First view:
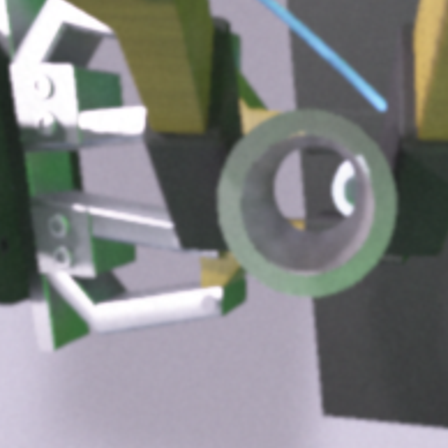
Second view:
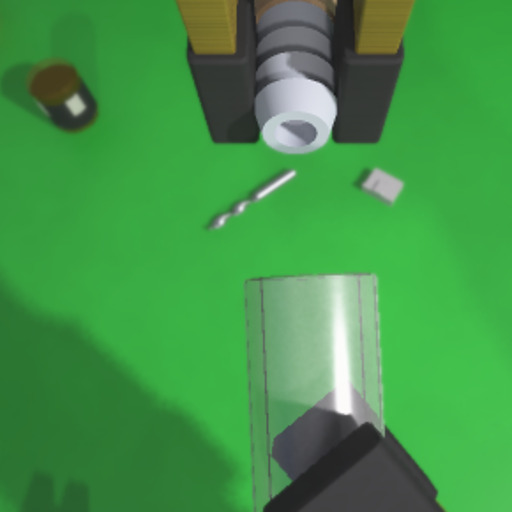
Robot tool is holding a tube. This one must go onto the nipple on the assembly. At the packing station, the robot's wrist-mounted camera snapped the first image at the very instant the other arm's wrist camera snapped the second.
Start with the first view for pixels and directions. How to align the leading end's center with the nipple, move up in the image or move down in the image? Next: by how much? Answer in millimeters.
down, 2.0 mm

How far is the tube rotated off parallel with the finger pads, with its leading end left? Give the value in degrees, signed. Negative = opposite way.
-1

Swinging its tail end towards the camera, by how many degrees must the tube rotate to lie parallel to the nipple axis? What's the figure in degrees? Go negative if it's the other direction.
-20

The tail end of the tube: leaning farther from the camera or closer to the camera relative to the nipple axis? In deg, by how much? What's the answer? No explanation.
closer, 20°

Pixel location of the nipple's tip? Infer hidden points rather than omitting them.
(358, 191)

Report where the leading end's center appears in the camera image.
(315, 189)

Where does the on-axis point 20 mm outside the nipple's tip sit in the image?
(327, 197)

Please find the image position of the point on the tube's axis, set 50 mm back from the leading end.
(307, 205)

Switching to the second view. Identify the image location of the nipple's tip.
(295, 133)

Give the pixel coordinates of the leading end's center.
(309, 277)

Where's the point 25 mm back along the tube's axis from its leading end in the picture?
(317, 436)

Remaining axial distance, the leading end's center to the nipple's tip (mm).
27.2 mm

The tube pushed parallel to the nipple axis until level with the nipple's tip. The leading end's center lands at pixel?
(307, 134)

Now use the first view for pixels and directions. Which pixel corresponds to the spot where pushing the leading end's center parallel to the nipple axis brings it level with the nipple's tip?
(359, 181)
